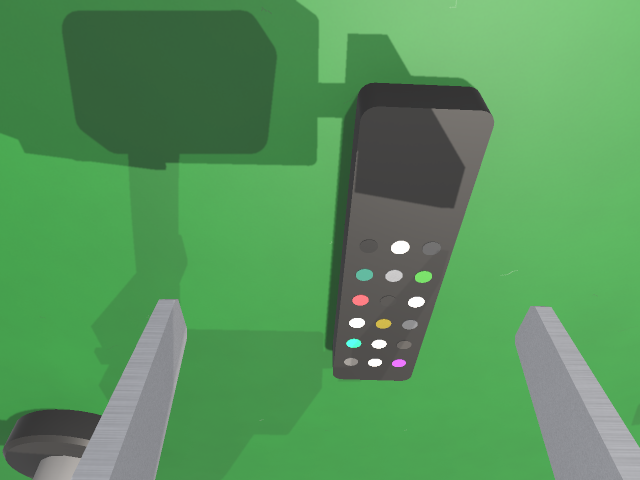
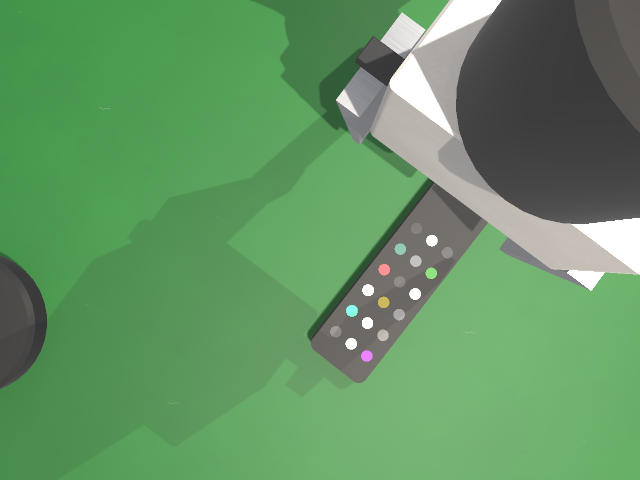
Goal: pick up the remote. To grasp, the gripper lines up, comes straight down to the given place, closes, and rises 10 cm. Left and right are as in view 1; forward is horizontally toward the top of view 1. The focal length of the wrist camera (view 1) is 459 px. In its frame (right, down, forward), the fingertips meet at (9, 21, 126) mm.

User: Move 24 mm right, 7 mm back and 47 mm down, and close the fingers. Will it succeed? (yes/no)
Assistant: no

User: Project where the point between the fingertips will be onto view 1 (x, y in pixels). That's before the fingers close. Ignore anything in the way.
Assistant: (412, 225)

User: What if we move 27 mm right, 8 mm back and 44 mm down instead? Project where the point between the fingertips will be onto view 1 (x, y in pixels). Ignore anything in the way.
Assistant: (422, 232)

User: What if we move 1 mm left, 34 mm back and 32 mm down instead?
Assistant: (341, 304)
